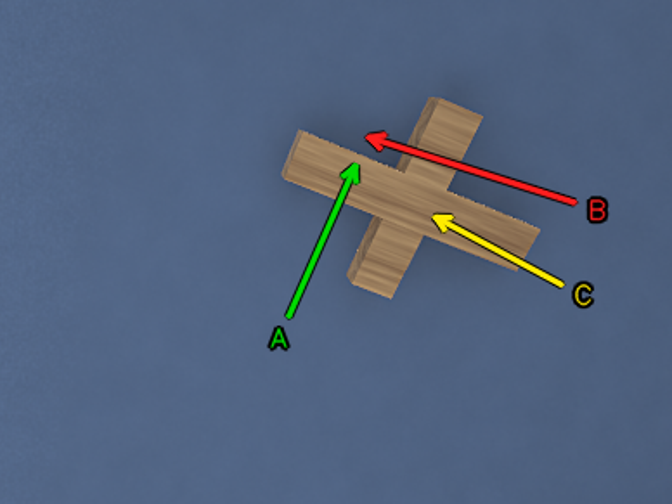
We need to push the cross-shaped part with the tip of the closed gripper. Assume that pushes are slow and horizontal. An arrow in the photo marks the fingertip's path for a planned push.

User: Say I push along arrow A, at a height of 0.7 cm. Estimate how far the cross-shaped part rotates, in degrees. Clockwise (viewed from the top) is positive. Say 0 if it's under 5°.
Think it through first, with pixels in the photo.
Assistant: The push goes from [288, 316] to [355, 166].
In the photo, it goes mostly up.
The center of mass is at [409, 201].
The push's line passes left of the center of mass.
Pushing up, left of the center of mass, turns it clockwise.
Answer: 18
